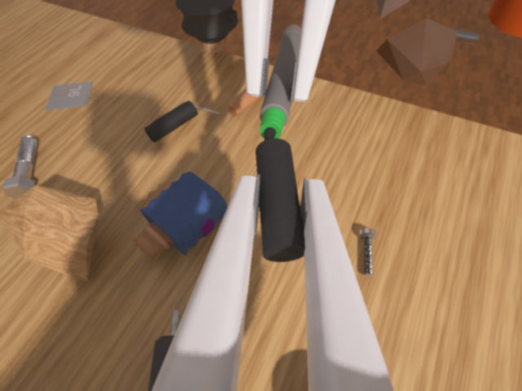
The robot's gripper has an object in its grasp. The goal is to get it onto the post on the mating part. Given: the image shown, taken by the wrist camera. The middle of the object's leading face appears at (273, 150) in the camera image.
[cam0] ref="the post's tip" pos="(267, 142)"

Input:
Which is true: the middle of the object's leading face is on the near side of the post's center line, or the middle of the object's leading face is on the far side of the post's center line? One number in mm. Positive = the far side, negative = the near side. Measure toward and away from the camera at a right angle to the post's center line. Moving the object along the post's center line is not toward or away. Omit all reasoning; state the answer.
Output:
1.4
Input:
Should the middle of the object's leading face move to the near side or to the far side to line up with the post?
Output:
Near side
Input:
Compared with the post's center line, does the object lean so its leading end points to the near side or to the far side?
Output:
Near side
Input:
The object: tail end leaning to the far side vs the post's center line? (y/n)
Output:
Yes
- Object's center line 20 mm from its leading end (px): (277, 190)
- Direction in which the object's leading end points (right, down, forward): [-0.06, -0.84, 0.54]
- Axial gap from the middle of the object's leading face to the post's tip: 2.2 mm
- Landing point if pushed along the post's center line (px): (273, 146)
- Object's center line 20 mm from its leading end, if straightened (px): (265, 184)
